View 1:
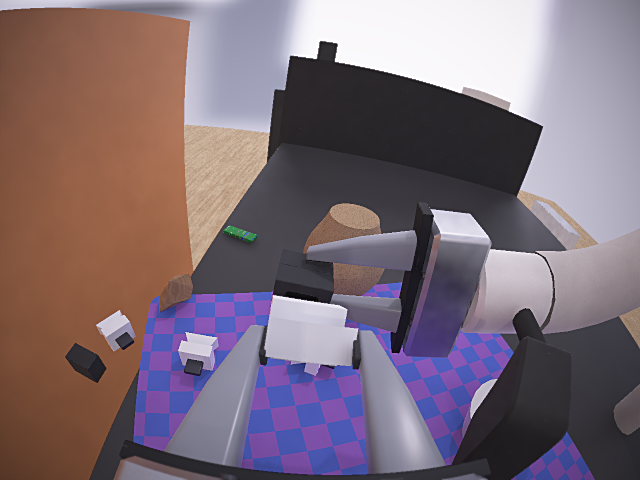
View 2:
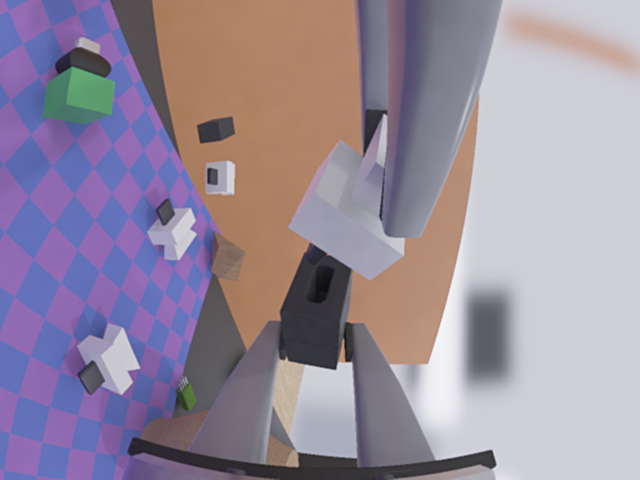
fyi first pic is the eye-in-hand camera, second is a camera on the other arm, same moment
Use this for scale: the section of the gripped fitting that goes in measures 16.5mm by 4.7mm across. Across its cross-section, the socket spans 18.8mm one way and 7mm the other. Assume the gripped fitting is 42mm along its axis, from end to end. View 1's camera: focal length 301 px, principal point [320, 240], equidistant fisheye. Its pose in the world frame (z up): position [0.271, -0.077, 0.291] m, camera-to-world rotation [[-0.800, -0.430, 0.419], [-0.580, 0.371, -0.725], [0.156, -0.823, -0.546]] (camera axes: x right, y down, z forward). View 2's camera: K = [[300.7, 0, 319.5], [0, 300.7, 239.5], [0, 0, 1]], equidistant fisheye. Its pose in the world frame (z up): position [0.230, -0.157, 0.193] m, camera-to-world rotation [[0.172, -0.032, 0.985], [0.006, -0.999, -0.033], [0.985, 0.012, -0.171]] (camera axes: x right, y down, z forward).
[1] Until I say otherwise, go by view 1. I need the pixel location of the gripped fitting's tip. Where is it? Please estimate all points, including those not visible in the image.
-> [298, 321]

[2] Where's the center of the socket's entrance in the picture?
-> [301, 299]

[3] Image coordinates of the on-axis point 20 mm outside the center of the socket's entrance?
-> [298, 325]

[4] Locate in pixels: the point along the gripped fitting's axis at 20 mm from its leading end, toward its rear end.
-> [303, 330]

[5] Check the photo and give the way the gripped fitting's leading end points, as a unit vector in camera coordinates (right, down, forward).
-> [-0.18, 0.07, 0.98]

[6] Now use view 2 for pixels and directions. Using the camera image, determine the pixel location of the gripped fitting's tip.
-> [315, 245]

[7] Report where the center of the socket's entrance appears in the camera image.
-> [320, 282]

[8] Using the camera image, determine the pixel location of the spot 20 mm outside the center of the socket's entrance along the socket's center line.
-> [319, 235]

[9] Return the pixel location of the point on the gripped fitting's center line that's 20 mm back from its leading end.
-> [353, 206]

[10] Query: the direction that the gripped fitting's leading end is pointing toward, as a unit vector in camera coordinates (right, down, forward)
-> [-0.53, 0.55, 0.65]

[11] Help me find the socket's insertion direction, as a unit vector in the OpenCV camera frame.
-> [0.00, 0.81, 0.59]

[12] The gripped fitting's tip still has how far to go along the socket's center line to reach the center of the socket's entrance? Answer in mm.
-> 15.8 mm

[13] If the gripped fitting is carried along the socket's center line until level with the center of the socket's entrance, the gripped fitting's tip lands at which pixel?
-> [316, 281]

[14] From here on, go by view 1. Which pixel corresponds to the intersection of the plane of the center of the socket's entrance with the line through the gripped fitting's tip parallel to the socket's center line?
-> [300, 301]

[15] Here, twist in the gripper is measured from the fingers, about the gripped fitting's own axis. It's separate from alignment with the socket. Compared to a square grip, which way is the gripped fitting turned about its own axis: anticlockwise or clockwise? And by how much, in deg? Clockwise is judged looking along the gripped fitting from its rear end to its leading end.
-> 7 degrees clockwise

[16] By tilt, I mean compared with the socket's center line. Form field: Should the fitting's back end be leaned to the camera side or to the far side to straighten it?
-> The back end should be leaned 34° to the far side.

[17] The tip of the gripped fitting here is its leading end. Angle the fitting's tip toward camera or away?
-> toward

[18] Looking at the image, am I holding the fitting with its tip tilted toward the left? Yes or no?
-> Yes

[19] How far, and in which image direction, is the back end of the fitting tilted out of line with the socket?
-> 8° to the right

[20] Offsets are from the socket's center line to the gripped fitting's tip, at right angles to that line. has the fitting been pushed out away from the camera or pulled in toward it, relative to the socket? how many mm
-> pushed out away from the camera, 1.4 mm
